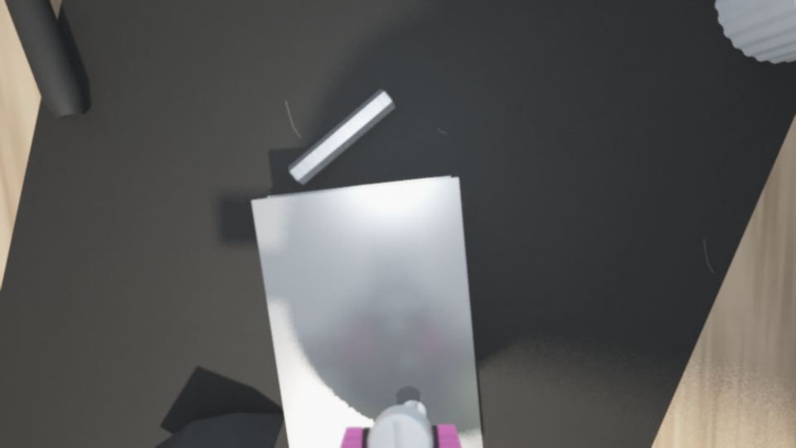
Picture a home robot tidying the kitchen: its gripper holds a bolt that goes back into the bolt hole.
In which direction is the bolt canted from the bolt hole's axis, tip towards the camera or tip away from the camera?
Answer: Away
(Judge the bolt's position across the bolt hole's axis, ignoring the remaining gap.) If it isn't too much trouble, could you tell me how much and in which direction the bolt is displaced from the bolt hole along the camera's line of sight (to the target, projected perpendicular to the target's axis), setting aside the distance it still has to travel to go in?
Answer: 4.6 mm toward the camera
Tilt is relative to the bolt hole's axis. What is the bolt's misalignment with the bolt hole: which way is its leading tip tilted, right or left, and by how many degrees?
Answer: Right, 7.2 degrees
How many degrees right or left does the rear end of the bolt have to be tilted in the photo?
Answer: 7.2° right.
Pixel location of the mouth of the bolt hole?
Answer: (408, 398)
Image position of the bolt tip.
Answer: (413, 413)
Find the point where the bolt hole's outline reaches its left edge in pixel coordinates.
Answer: (395, 399)
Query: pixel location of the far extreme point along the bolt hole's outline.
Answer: (409, 410)
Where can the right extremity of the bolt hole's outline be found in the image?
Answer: (421, 397)
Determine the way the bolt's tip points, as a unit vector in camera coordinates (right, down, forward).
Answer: [0.14, 0.20, 0.97]
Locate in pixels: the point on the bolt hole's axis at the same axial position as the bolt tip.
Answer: (410, 428)
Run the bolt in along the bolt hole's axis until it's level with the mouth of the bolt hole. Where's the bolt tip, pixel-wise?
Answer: (410, 385)
